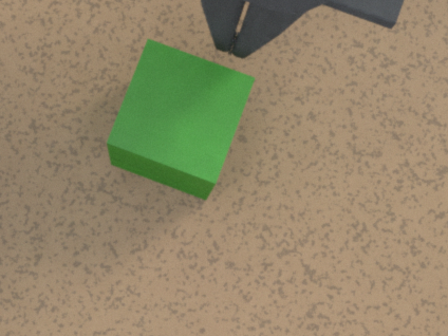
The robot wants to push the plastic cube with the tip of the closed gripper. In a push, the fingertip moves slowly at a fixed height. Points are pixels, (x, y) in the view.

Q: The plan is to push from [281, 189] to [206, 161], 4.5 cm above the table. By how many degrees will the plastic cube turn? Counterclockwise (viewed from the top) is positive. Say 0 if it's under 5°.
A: -15
